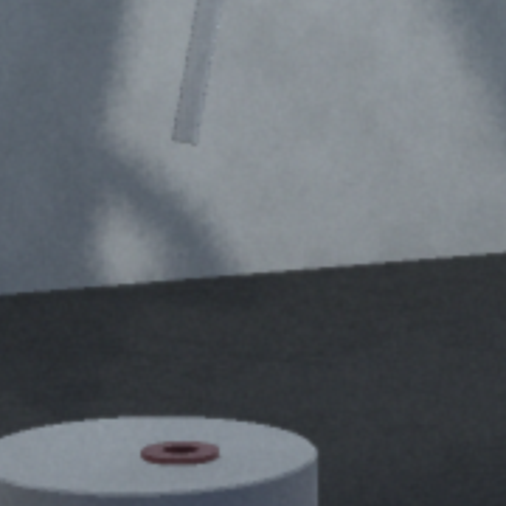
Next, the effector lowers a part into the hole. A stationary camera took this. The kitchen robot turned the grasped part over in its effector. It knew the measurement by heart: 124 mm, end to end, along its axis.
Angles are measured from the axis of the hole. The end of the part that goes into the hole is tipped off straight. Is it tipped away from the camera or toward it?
toward

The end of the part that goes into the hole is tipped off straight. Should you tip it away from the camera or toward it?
away

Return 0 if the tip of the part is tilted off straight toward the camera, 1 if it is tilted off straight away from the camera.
0

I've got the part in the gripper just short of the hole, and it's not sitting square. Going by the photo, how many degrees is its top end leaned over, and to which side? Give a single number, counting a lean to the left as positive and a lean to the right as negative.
-11°

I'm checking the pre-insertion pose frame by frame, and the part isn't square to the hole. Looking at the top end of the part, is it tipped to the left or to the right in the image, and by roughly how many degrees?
To the right, about 11°

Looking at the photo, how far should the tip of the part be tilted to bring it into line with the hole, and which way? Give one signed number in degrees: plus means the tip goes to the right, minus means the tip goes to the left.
11°

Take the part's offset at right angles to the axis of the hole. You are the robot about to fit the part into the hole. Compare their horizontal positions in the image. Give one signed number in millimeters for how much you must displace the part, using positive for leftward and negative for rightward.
+1.7 mm

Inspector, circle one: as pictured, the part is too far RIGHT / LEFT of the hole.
Right

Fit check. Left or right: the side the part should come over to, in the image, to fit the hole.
Left
